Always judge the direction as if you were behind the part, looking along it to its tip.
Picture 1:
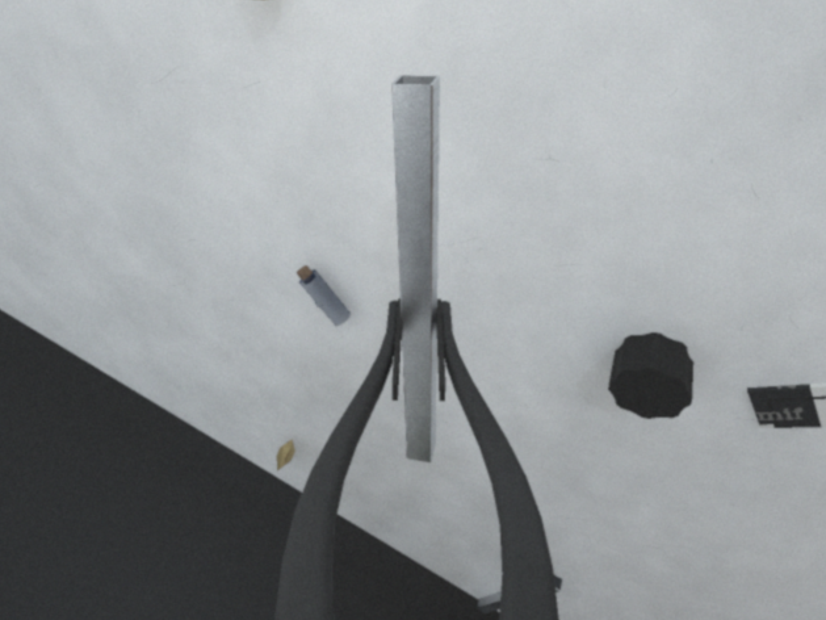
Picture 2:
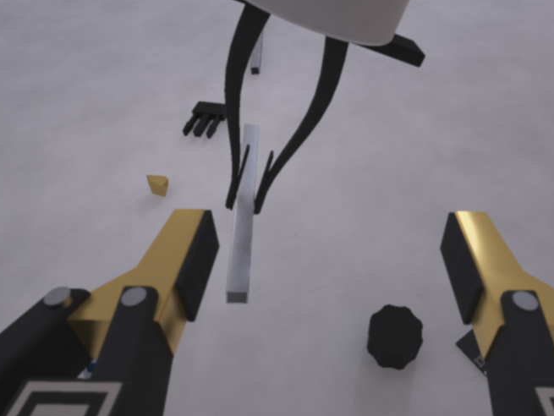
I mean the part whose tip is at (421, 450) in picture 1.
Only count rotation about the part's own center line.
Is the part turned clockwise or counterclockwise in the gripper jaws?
Clockwise
